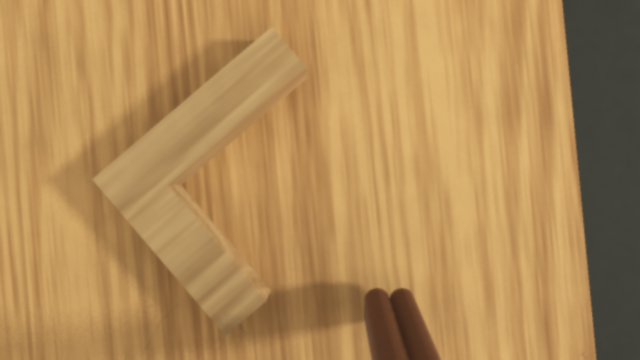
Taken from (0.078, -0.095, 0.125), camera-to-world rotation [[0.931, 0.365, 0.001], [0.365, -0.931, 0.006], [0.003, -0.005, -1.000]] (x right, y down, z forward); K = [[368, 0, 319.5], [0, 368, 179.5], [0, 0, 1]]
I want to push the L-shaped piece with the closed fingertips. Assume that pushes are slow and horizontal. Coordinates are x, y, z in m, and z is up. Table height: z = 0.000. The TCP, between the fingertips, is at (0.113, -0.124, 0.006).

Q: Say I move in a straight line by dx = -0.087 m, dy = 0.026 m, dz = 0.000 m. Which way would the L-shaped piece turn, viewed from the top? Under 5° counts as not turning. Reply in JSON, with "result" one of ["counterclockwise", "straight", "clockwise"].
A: {"result": "counterclockwise"}

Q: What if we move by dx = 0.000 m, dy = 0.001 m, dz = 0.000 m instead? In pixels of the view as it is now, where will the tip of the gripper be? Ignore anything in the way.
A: (389, 301)

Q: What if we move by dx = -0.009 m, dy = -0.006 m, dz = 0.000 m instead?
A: (356, 311)
